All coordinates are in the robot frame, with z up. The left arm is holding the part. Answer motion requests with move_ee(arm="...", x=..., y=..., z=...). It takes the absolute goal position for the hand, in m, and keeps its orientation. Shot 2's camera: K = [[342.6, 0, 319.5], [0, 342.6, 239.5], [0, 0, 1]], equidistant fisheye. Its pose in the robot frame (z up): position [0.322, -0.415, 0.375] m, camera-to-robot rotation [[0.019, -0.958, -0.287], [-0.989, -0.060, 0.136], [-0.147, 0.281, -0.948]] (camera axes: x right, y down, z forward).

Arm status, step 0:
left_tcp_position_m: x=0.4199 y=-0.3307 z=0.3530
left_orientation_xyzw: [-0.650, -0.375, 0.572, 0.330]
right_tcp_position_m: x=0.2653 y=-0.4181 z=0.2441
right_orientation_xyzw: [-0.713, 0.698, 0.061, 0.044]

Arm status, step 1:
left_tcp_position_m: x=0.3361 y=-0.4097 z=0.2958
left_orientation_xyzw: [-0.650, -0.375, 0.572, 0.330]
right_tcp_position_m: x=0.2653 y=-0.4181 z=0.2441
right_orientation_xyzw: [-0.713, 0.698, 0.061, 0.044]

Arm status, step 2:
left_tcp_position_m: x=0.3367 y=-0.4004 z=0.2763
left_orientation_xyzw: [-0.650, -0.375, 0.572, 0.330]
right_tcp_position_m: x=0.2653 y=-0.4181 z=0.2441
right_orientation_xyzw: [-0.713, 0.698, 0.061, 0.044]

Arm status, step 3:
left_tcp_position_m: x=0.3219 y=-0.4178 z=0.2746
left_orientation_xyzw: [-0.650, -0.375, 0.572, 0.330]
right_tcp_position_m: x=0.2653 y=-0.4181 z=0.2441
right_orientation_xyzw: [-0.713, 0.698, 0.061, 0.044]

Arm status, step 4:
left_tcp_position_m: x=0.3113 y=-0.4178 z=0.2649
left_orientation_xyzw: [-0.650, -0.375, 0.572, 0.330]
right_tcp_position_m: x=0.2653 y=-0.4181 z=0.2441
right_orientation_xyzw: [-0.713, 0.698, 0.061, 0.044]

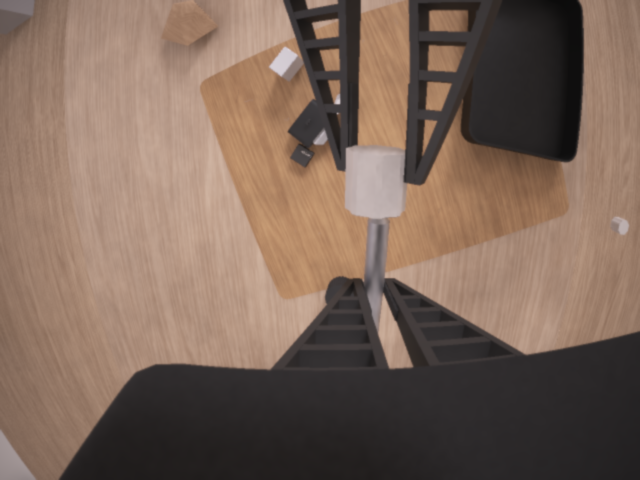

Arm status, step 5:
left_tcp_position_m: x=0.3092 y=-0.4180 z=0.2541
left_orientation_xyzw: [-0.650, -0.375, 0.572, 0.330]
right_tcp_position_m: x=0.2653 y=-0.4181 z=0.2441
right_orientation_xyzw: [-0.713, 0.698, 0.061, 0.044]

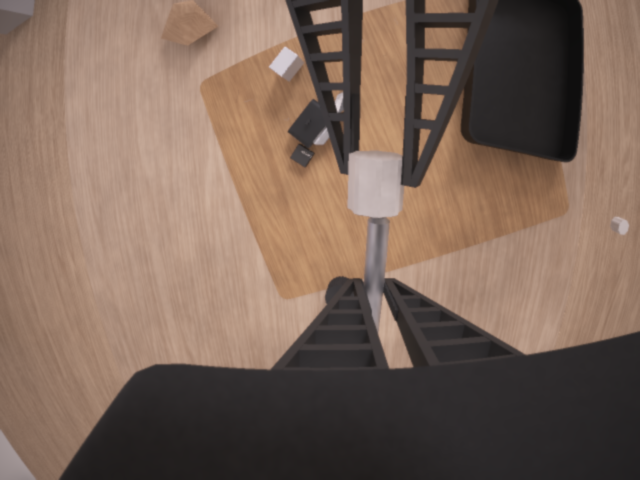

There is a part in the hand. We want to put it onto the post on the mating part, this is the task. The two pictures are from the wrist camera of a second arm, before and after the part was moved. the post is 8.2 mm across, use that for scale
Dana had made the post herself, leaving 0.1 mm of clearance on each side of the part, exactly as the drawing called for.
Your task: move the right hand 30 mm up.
move_ee(arm="right", x=0.2653, y=-0.4181, z=0.2741)
